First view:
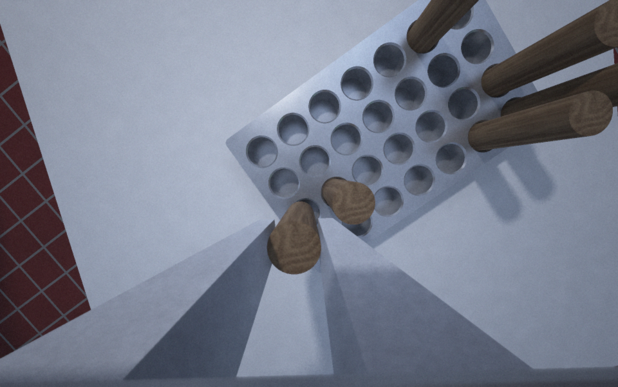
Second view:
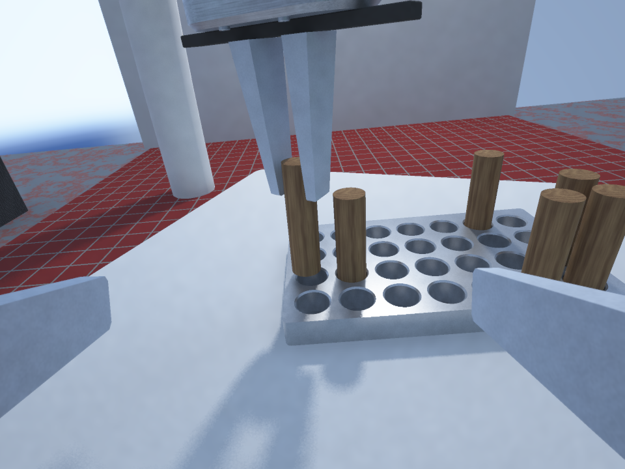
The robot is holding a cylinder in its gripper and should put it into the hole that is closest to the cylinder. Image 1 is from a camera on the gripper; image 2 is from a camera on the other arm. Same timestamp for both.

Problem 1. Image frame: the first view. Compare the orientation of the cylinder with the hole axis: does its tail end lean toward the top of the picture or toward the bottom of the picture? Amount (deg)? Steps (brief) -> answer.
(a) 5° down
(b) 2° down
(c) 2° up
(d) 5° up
Tip at (300, 215)
50 mm back along its center line: (297, 232)
If it were straight, that would be at (297, 236)
The difference has a component of 3.8 px toward the top of the picture
At about 2.15 px/mm, that's 3.8 / 2.15 = 1.8 mm
Its tail end leans asin(1.8 / 50) = 2° that way, so its tip points toward the bottom of the picture
Final answer: c
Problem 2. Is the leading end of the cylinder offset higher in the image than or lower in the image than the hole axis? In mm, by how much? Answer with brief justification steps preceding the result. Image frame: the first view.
Tip at (300, 215), hole at (305, 213)
Gap along the axis ≈ 4.6 mm
Pushed straight in, it lands at (300, 214)
Its miss has a component of 0.3 px toward the bottom of the picture
Scale that way ≈ 1.39 px/mm
Offset = 0.3 / 1.39 = 0.2 mm
Final answer: Lower, 0.2 mm
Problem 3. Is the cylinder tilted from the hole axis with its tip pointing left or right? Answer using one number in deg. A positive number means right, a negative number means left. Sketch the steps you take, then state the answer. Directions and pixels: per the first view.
Tip at (300, 215)
50 mm back along its center line: (297, 232)
If it were straight, that would be at (297, 236)
The difference has a component of 0.0 px right
At about 2.19 px/mm, that's 0.0 / 2.19 = 0.0 mm
Its tail end leans asin(0.0 / 50) = 0° that way
Final answer: 0
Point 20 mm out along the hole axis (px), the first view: (305, 219)
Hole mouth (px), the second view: (311, 275)
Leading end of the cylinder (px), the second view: (306, 268)
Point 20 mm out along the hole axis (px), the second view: (309, 249)
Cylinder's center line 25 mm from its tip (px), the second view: (303, 234)
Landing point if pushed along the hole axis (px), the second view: (307, 274)
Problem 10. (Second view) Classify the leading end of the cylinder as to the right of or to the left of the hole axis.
Left
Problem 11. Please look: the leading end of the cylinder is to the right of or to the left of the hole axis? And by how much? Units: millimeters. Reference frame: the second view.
Left, 3.1 mm
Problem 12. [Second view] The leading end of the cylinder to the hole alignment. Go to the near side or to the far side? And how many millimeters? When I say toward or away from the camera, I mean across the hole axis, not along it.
Near side, 2.1 mm
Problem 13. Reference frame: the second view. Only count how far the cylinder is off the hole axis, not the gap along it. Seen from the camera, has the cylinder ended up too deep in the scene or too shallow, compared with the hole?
Too deep
